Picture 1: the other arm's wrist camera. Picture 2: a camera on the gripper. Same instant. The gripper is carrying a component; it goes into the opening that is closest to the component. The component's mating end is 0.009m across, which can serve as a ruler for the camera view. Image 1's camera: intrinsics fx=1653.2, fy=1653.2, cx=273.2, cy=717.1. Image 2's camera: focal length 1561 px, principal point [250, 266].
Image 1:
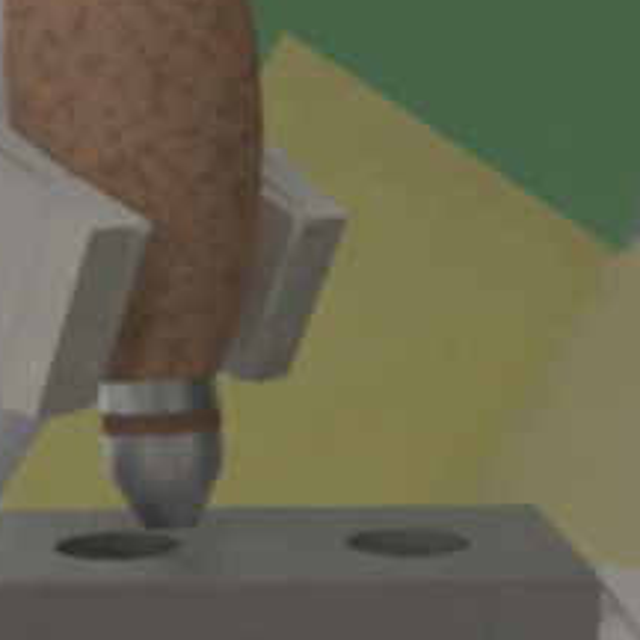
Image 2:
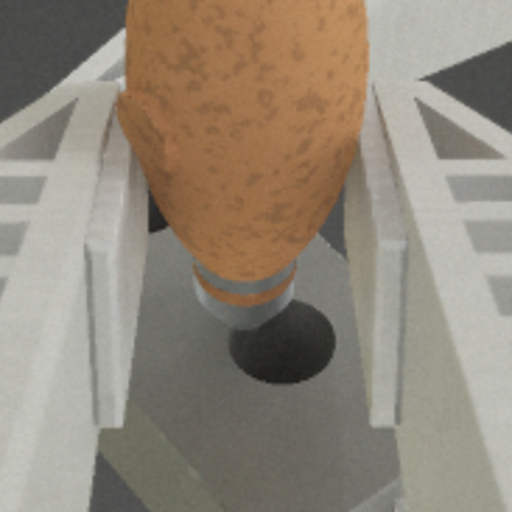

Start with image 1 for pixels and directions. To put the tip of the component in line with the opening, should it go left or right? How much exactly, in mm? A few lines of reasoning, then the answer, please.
Tip at [170, 525], opening at [118, 545]
Gap along the axis ≈ 1.3 mm
Pushed straight in, it lands at [171, 541]
Its miss has a component of 53.1 px right
Scale that way ≈ 13.05 px/mm
Offset = 53.1 / 13.05 = 4.1 mm
=> left, 4.1 mm

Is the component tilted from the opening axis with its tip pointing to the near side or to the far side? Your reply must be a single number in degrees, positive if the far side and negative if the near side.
-2

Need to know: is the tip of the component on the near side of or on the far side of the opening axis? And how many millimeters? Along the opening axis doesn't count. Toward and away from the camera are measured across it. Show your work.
Image 1: tip at [170, 525], opening at [118, 545]
Image 2: tip at [244, 310], opening at [281, 340]
Let g be the gap along the axis, d the offset away from image 1's camera, and s the offset to the right in image 1
s ≈ 4.1 mm
In image 1 it looks 1.4 mm out along the axis: 0.98 g + 0.22 d = 1.4
In image 2 it looks -3.4 mm across the axis (right is positive): -0.73 d - 0.68 s = -3.4
Solving: g = 1.2 mm, d = 0.8 mm
=> far side, 0.8 mm

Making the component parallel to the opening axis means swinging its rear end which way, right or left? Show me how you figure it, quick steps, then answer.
Tip at [170, 525]
30 mm back along its center line: [136, 112]
If it were straight, that would be at [160, 110]
The difference has a component of 23.7 px left
At about 14.02 px/mm, that's 23.7 / 14.02 = 1.7 mm
Its rear end leans asin(1.7 / 30) = 3° that way, so its tip points right
=> right
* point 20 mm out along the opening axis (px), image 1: [108, 275]
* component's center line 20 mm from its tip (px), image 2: [245, 172]
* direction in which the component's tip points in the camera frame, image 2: [-0.01, 0.58, 0.81]
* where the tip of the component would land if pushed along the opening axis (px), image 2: [244, 319]

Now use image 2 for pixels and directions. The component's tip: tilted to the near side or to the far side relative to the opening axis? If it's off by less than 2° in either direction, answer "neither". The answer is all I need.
far side

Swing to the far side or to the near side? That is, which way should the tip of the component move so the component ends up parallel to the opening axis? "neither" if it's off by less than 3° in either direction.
near side
